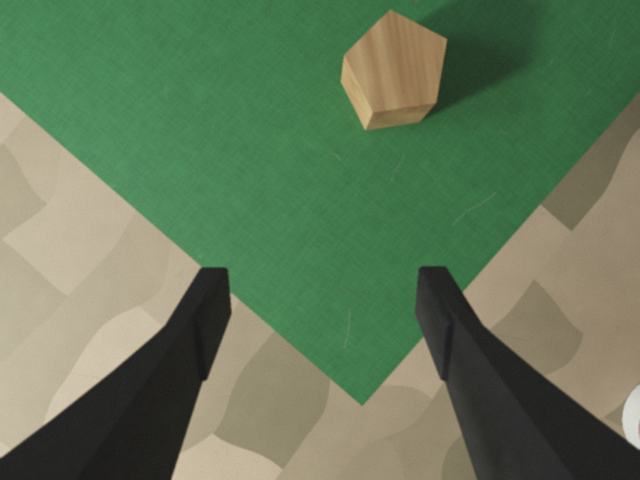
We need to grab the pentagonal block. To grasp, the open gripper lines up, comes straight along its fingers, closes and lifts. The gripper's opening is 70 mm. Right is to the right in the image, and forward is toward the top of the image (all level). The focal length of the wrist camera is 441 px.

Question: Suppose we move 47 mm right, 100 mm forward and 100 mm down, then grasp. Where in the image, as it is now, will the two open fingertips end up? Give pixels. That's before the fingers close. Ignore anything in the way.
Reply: (343, 102) and (460, 101)

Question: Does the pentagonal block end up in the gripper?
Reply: Yes.

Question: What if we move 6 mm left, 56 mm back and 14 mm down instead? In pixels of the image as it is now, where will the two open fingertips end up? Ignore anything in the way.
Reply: (223, 423) and (393, 423)

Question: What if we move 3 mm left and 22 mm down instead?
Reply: (234, 285) and (398, 284)
